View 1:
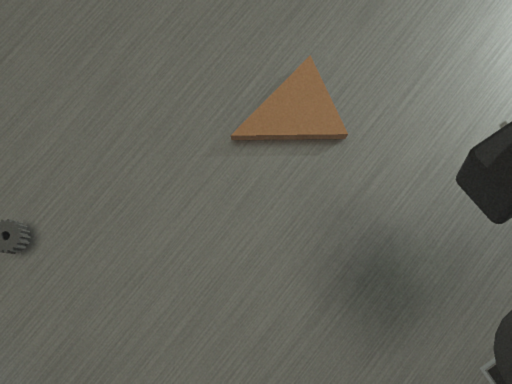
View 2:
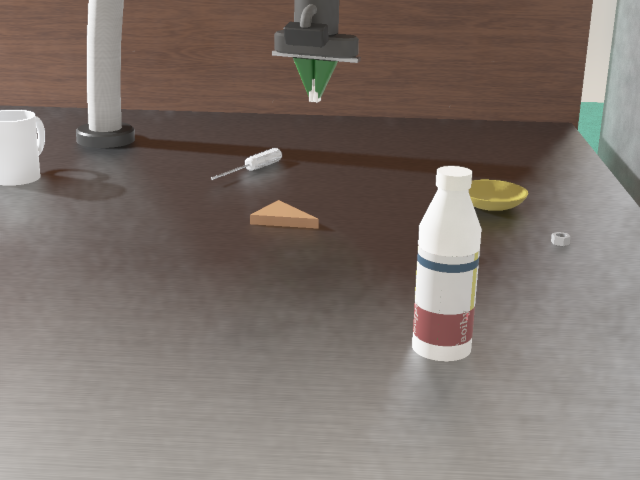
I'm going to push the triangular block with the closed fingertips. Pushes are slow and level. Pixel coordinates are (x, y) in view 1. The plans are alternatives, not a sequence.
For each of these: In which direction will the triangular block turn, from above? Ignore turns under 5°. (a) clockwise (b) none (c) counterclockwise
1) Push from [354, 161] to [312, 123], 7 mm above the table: c
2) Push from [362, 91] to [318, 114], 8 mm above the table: a
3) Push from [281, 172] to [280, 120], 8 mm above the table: a
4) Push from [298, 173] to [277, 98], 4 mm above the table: a
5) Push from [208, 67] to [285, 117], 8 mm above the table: c
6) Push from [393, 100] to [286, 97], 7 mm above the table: c
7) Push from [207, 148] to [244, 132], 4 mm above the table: b
